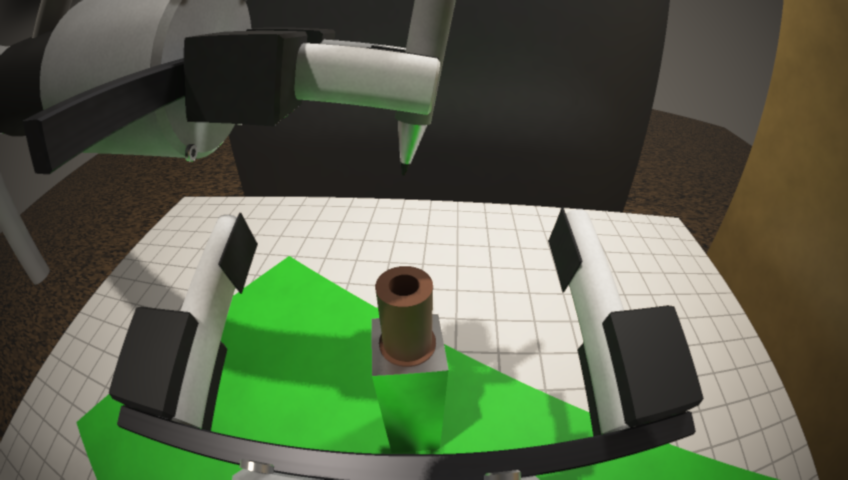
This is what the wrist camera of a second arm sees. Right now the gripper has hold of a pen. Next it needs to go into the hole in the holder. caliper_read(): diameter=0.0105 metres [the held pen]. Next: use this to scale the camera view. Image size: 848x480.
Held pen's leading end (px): (403, 174)
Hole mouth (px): (404, 285)
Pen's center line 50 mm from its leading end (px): (433, 9)
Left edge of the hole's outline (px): (388, 285)
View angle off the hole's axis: 46°
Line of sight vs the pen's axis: 66°
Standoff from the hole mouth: 46.8 mm
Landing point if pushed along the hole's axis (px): (407, 285)

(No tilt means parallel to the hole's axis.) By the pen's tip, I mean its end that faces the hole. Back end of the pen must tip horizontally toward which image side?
Left

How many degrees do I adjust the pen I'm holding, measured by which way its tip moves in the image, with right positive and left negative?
10°

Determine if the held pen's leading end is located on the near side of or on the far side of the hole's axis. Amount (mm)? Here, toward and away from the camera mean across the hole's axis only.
Near side, 0.1 mm
